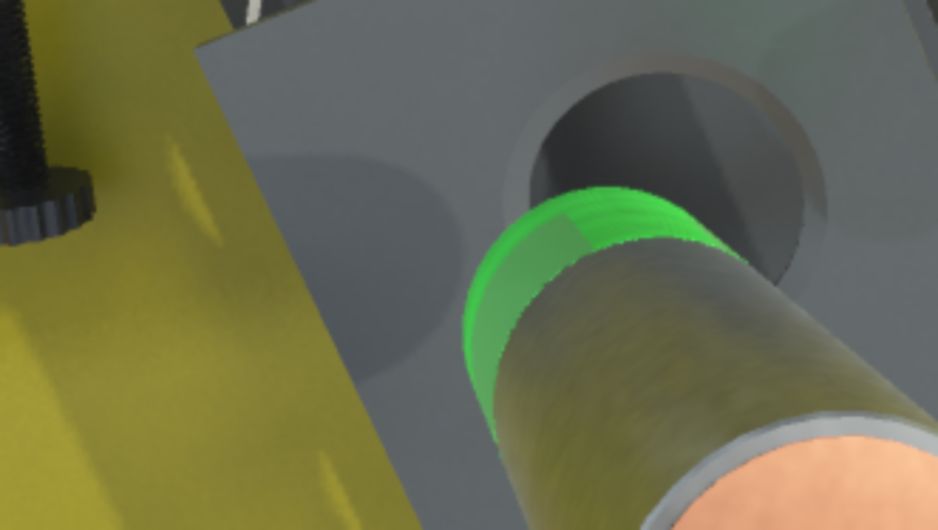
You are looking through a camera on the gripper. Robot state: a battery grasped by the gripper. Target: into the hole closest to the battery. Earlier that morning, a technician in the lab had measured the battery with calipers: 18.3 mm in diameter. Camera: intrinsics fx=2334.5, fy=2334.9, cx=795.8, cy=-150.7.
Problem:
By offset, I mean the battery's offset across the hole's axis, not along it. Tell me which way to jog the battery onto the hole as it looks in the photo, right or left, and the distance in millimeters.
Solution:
Right, 2.4 millimeters
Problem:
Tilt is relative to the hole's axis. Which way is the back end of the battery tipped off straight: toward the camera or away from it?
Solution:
The back end is tipped toward the camera.
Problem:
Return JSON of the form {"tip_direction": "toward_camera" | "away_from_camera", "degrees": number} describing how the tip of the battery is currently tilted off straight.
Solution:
{"tip_direction": "away_from_camera", "degrees": 14.9}
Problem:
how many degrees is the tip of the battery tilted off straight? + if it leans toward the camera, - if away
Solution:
-14.9°
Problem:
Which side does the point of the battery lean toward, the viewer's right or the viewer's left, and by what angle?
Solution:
The viewer's left, 10.8°
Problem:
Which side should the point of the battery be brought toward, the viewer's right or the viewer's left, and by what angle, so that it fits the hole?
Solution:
The viewer's right, 10.8°
